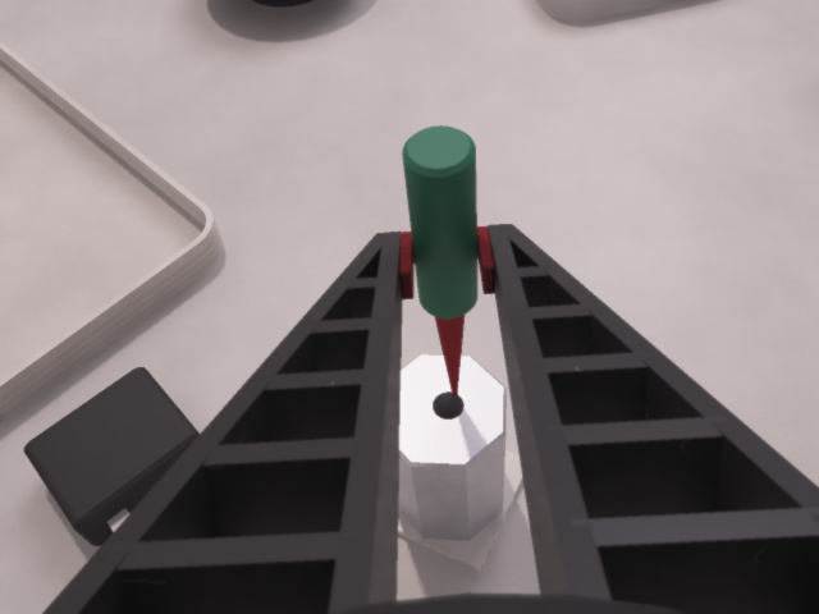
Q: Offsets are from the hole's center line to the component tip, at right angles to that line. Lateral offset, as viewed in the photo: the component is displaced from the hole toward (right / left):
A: Right
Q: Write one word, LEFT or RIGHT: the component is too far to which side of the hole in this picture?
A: RIGHT
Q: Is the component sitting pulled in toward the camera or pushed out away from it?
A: Pushed out away from the camera, 2.0 mm.
